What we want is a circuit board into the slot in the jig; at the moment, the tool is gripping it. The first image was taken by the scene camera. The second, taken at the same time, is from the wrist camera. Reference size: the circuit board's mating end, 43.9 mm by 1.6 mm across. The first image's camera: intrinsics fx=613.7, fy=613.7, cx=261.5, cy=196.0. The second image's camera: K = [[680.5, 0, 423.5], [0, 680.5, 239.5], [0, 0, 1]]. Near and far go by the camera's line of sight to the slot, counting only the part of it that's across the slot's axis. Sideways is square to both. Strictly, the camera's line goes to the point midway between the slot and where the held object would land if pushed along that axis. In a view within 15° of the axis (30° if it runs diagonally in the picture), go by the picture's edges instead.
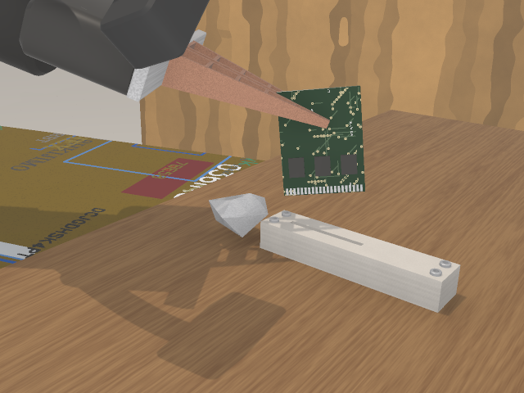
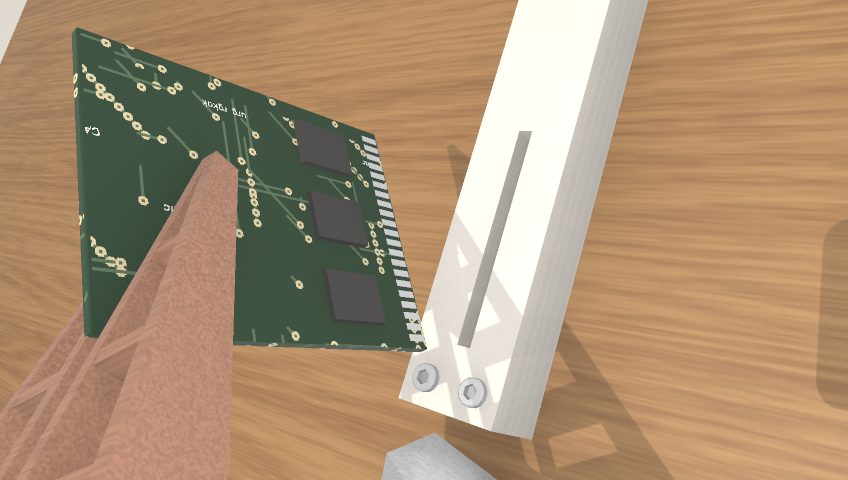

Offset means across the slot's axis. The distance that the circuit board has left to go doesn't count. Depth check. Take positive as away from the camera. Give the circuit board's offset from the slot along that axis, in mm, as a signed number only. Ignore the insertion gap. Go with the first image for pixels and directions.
+11.3
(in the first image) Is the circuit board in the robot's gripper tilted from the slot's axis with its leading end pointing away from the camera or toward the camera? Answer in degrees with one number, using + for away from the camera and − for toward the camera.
-9
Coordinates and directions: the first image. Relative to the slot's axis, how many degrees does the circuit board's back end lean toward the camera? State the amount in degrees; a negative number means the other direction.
-9
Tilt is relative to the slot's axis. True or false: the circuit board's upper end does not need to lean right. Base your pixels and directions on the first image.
false
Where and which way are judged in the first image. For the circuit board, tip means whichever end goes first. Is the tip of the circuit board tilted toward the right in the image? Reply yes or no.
yes
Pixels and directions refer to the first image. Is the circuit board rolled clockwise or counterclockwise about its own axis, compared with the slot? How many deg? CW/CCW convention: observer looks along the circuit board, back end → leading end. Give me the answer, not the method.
counterclockwise, 32°
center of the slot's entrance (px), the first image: (325, 232)
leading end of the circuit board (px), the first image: (324, 193)
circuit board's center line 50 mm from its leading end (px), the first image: (318, 100)
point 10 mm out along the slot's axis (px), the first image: (326, 215)
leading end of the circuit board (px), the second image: (396, 236)
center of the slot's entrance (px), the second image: (495, 235)
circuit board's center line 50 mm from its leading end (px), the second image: (129, 179)
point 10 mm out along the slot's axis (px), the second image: (469, 218)
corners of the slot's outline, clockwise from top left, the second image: (519, 130), (532, 131), (469, 348), (457, 344)
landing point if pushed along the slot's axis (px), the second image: (450, 264)
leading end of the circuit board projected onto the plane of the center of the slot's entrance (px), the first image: (322, 224)
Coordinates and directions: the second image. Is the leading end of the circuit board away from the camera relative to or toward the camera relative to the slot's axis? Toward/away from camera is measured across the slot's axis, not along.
away
